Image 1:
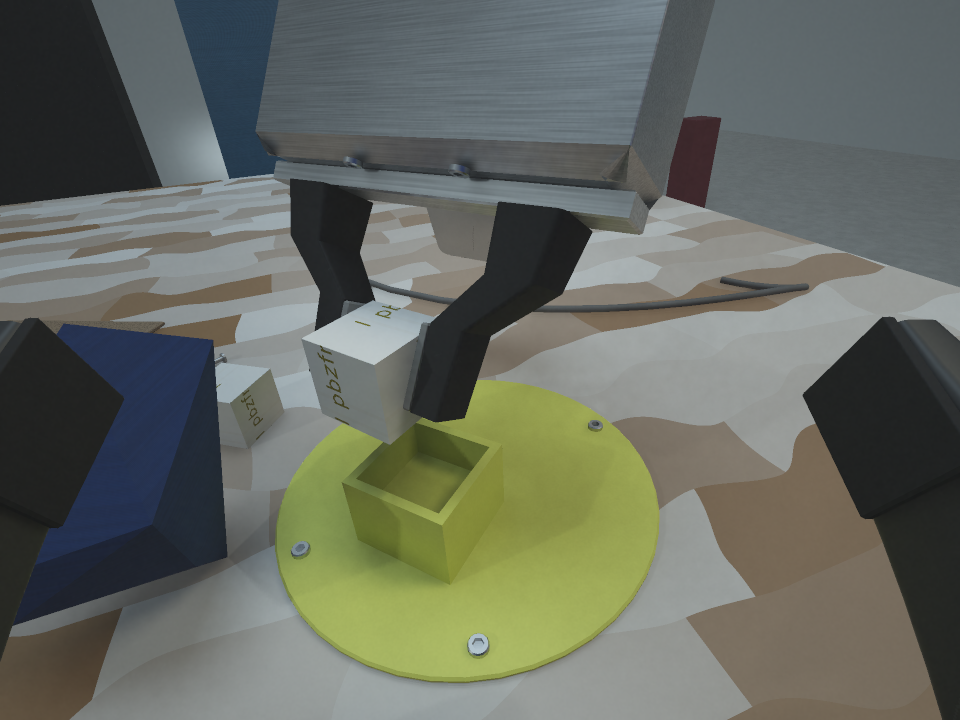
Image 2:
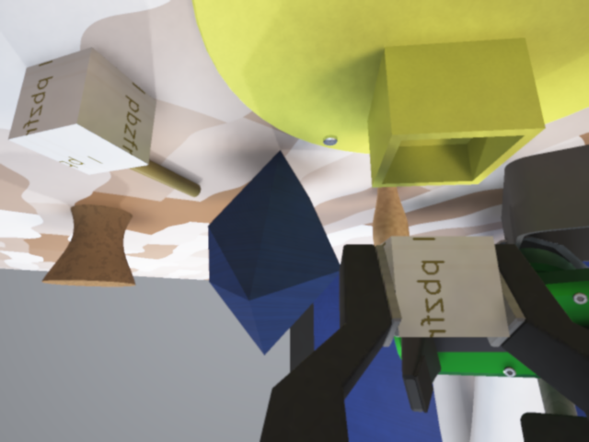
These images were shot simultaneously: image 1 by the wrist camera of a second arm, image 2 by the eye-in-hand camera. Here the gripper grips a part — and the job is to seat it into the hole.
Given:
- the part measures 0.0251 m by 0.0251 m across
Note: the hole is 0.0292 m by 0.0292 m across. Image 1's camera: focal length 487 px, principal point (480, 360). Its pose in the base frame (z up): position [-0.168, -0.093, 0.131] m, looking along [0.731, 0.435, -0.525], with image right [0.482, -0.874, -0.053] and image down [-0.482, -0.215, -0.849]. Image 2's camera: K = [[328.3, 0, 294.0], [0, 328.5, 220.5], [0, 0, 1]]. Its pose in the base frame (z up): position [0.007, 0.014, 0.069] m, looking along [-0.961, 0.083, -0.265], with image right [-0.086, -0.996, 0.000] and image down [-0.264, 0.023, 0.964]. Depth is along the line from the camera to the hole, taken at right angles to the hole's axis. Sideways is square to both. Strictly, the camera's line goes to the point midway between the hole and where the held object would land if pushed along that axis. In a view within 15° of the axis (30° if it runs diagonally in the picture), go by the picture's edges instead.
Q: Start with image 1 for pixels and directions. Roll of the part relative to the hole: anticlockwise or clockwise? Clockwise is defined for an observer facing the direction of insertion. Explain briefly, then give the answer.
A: Across its leading end, its midline runs from (354, 428) to (416, 381)
Matched to the hole, that would run from (357, 429) to (413, 380)
So it's rolled about 5° clockwise
Final answer: clockwise
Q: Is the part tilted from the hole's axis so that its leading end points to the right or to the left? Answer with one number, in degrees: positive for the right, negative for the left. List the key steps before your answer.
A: Leading end at (387, 403)
20 mm back along its center line: (375, 340)
If it were straight, that would be at (375, 340)
The difference has a component of 0.0 px to the right
At about 3.98 px/mm, that's 0.0 / 3.98 = 0.0 mm
Its tail end leans asin(0.0 / 20) = 0° that way
Final answer: 0
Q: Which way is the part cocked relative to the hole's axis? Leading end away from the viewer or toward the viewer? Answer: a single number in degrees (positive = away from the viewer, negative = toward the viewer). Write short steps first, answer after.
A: Leading end at (387, 403)
20 mm back along its center line: (375, 340)
If it were straight, that would be at (375, 340)
The difference has a component of 0.0 px toward the viewer
At about 1.84 px/mm, that's 0.0 / 1.84 = 0.0 mm
Its tail end leans asin(0.0 / 20) = 0° that way
Final answer: 0
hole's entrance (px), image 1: (424, 462)
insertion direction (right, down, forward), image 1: [0.05, 0.85, 0.53]
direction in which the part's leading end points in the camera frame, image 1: [0.05, 0.85, 0.53]
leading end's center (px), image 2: (422, 245)
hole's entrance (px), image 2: (441, 163)
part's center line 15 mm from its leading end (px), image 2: (428, 300)
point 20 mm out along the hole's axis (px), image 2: (450, 231)
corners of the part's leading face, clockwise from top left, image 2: (368, 253), (391, 236), (493, 236), (447, 253)
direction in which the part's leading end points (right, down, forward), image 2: [0.00, -0.96, 0.26]
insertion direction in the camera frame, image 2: [0.00, -0.96, 0.26]
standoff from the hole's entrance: 23.1 mm
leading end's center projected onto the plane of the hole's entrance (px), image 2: (414, 170)
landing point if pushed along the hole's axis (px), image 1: (399, 464)
